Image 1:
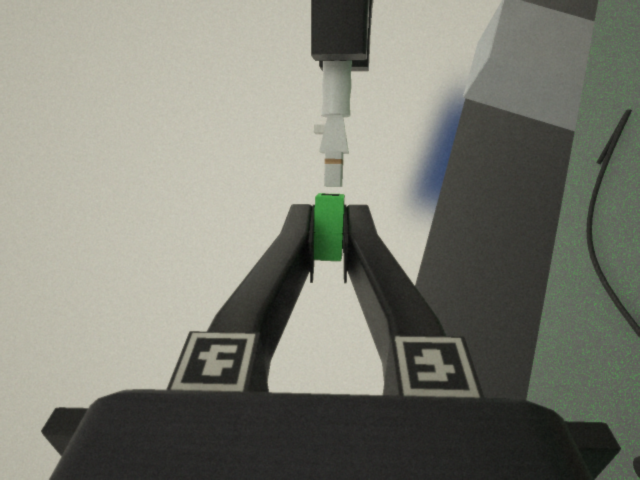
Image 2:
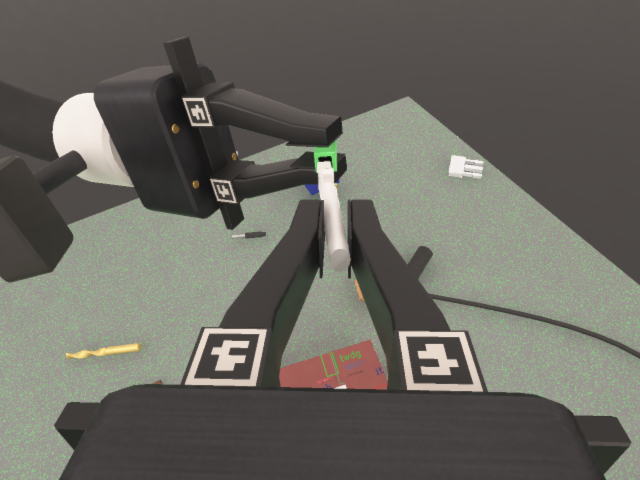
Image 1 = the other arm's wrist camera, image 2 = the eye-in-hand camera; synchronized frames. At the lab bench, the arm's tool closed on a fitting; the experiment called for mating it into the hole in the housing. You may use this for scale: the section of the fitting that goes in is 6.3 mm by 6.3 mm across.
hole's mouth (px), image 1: (330, 194)
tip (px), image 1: (333, 186)
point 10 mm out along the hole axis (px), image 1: (331, 167)
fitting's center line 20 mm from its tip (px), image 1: (335, 131)
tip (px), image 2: (323, 167)
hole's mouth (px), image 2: (325, 162)
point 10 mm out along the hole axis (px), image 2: (324, 172)
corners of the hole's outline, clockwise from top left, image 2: (317, 156), (331, 155), (332, 168), (319, 169)
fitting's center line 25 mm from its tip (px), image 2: (328, 192)
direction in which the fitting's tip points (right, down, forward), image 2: [-0.06, -0.58, 0.81]
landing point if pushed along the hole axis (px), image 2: (324, 164)
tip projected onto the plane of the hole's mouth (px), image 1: (333, 195)
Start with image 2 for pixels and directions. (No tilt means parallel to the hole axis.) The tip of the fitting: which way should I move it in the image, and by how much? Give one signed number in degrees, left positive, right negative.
-6.3°
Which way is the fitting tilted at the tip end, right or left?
Left
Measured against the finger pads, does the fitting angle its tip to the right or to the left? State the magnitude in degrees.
6.4° left
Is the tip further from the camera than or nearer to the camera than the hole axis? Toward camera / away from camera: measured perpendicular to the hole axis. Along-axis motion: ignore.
further
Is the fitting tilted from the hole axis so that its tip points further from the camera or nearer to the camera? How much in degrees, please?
1.4° further
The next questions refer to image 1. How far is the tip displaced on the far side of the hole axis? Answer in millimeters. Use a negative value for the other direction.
-0.7
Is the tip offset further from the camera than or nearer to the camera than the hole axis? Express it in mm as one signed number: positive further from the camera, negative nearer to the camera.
-0.7
